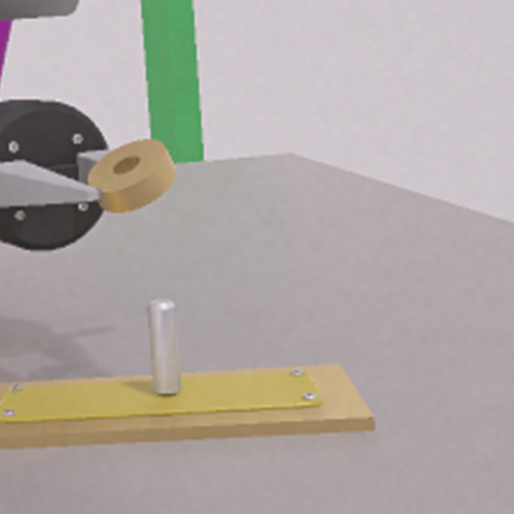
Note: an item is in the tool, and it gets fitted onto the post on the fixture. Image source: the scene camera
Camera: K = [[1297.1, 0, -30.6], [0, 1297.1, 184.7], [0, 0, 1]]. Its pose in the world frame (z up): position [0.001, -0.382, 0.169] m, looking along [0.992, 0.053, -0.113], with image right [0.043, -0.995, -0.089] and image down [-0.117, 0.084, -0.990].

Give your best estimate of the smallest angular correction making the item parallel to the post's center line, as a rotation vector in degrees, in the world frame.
[22, 22, 0]

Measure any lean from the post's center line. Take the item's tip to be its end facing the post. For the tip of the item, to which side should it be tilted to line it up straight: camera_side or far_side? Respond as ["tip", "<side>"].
["tip", "camera_side"]

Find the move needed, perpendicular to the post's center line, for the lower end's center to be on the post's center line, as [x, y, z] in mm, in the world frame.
[-10.3, -5.5, 0.0]

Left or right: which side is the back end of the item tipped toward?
Left

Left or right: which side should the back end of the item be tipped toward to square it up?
Right

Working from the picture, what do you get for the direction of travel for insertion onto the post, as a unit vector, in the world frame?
[0.00, 0.00, -1.00]

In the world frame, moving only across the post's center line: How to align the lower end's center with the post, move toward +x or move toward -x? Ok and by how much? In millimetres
Unclear from this view: probably between 25.0 mm -x and 6.0 mm -x. I'd look again from closer, or from another side.

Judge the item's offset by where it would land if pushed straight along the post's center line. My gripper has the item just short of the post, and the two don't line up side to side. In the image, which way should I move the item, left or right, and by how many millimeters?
Right, 6.4 mm

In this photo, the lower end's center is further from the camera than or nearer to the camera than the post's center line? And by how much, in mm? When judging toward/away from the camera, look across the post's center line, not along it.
Can't tell exactly from this view: somewhere between 6.0 mm nearer and 14.0 mm further. I'd look again from closer, or from another side.

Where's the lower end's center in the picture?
x=137, y=186

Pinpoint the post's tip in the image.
x=160, y=301

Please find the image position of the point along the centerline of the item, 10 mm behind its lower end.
x=128, y=168

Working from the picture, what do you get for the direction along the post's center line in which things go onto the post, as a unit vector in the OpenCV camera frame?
[0.09, 0.99, 0.11]

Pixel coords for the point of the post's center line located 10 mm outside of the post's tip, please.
x=159, y=278

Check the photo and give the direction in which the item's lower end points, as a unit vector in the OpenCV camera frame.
[0.46, 0.78, 0.43]

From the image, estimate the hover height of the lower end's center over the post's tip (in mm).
49.6

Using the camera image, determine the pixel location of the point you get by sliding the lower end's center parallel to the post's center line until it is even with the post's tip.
x=145, y=297
